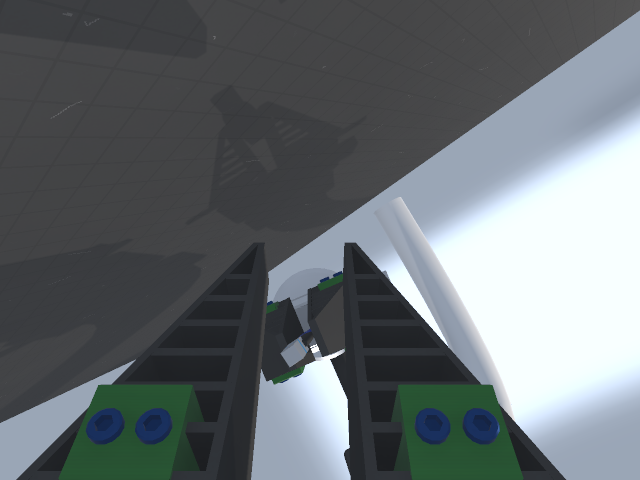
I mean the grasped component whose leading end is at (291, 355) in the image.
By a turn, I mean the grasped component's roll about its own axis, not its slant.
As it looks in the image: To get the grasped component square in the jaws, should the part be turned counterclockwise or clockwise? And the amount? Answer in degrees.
12° clockwise
